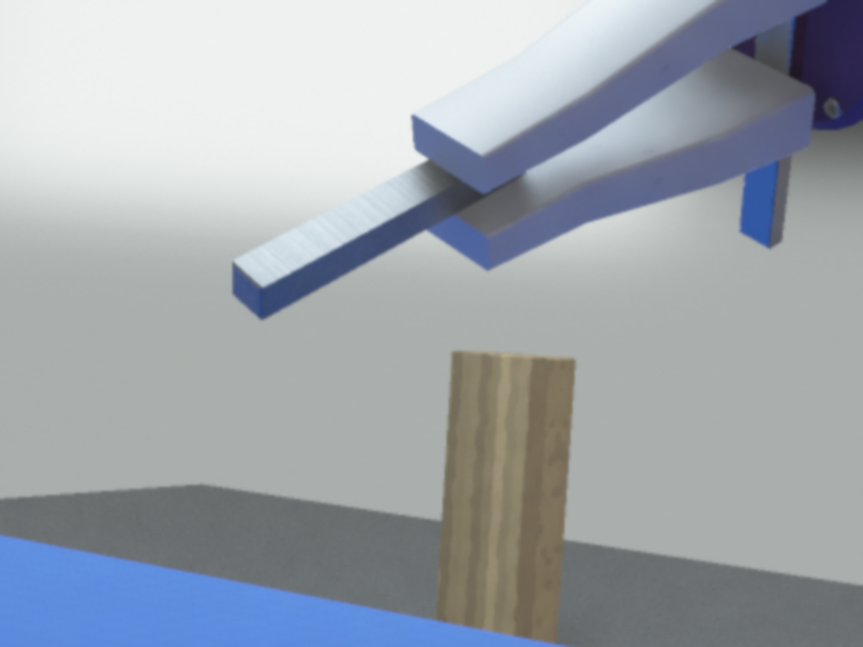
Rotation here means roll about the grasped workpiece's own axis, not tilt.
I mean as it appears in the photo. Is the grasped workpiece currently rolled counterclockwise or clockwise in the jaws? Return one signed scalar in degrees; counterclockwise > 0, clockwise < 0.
-11

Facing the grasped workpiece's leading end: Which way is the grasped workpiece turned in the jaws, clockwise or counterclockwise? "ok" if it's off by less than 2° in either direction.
clockwise
